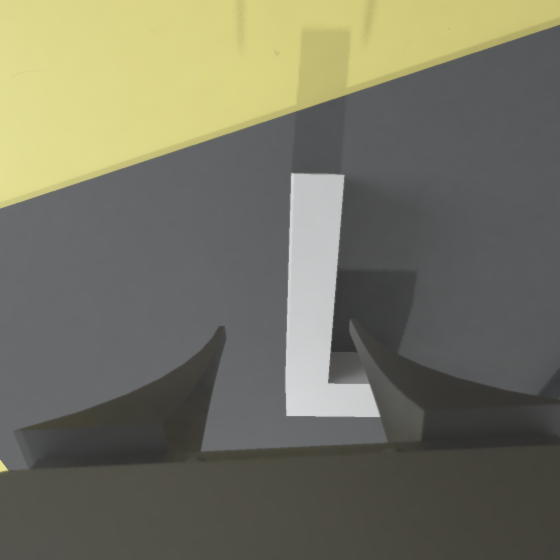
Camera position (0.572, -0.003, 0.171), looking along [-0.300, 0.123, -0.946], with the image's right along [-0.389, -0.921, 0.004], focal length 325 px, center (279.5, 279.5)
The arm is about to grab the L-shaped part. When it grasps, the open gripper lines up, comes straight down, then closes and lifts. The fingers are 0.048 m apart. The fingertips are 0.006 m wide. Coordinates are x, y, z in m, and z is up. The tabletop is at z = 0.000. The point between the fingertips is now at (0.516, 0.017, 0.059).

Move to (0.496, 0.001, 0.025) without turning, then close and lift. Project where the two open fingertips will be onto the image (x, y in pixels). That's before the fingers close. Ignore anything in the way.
(283, 322) and (380, 317)

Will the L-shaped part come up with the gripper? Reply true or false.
true
